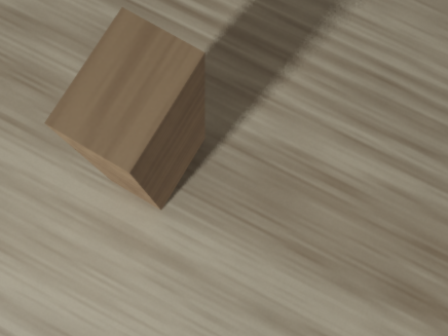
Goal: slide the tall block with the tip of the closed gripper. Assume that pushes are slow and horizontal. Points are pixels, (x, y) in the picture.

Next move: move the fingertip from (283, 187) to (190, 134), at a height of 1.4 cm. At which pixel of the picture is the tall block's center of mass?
(146, 132)

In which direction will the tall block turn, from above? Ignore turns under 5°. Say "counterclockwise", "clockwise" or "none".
counterclockwise
